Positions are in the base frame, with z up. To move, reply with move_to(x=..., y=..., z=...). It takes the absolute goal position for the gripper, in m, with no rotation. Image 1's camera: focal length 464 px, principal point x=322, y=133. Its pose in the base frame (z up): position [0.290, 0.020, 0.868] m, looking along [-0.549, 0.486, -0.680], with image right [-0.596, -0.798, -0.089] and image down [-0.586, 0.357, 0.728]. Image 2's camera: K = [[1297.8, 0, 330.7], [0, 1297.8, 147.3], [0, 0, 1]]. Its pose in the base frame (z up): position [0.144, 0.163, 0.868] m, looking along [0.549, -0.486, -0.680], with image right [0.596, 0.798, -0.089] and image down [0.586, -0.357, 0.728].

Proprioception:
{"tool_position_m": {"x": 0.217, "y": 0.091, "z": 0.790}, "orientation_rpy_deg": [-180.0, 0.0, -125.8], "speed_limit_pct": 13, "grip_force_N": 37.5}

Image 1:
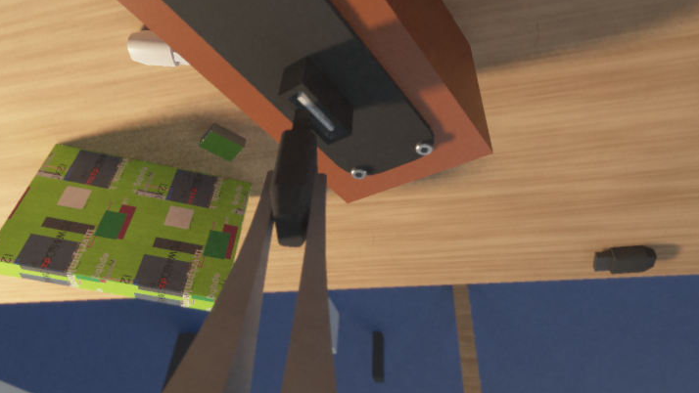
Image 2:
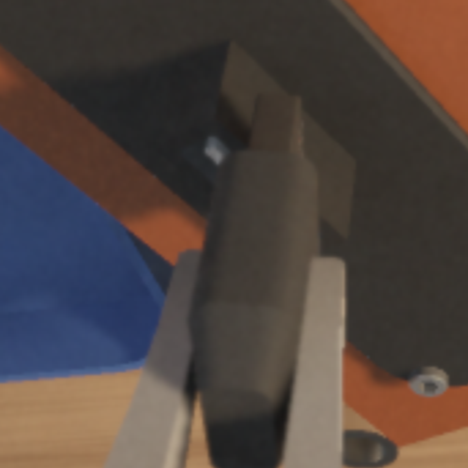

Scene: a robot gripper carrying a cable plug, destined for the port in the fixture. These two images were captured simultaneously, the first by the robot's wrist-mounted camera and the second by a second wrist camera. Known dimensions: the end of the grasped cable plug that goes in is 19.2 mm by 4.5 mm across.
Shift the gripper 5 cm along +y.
move_to(x=0.217, y=0.141, z=0.790)

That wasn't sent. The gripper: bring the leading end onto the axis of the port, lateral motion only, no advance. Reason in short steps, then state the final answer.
Now at {"x": 0.217, "y": 0.091, "z": 0.790}
Move by {"x": 0.003, "y": -0.007, "z": 0.000}
x: 0.217 + 0.003 = 0.220
y: 0.091 - 0.007 = 0.084
z: 0.790 + 0.000 = 0.790
Final answer: move_to(x=0.220, y=0.084, z=0.790)
